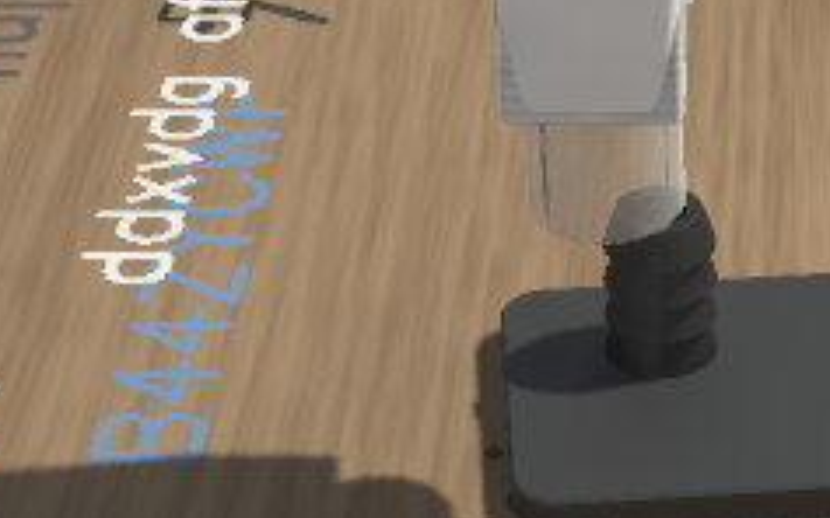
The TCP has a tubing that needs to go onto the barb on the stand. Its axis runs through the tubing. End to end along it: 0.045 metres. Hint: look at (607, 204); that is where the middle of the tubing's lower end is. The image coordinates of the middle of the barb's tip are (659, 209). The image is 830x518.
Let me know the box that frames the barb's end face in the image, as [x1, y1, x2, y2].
[614, 186, 703, 233]

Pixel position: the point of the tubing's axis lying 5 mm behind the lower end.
(605, 164)

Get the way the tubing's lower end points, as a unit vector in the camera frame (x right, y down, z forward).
[0.02, 0.91, 0.41]

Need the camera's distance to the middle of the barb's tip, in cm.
42.5 cm

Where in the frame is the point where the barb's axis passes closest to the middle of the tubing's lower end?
(657, 117)

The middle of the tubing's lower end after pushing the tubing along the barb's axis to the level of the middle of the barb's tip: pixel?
(609, 298)

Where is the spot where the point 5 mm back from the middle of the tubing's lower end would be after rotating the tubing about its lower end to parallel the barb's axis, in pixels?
(606, 164)

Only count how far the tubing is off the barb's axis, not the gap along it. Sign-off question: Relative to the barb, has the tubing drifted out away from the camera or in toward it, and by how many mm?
In toward the camera, 18.1 mm

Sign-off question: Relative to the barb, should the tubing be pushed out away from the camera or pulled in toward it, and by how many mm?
Out away from the camera, 18.1 mm

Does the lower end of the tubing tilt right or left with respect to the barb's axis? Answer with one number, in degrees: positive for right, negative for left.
1
